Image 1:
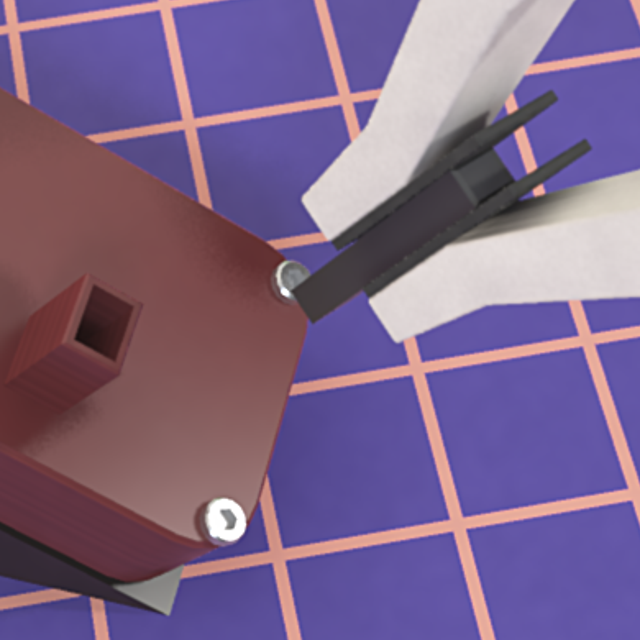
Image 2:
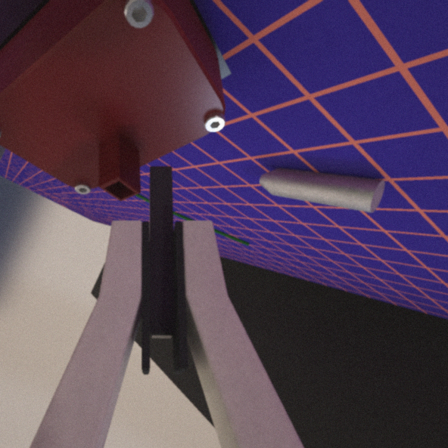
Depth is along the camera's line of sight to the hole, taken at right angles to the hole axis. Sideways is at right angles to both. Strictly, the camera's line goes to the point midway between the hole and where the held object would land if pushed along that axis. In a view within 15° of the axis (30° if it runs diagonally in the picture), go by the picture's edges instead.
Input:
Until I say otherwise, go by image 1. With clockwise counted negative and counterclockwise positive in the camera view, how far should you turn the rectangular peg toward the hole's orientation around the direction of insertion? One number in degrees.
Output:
+35°
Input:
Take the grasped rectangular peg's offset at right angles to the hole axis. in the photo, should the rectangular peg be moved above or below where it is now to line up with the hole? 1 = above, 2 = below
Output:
1
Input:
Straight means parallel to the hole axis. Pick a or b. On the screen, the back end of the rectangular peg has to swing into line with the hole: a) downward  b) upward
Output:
a
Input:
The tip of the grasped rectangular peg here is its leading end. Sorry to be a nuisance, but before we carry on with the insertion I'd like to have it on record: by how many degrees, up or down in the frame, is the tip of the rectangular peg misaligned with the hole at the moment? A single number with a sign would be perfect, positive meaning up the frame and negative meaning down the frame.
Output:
-3°
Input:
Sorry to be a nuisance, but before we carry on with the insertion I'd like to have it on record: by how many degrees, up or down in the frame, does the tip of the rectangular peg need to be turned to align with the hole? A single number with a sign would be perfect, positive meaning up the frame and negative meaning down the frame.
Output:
+3°
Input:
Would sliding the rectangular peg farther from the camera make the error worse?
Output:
Yes
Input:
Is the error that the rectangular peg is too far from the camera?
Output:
Yes
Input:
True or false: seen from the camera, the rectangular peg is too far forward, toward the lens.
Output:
False
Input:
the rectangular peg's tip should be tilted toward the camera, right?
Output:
yes
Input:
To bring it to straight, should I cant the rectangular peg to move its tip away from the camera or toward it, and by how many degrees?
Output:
Tip toward the camera, 3°
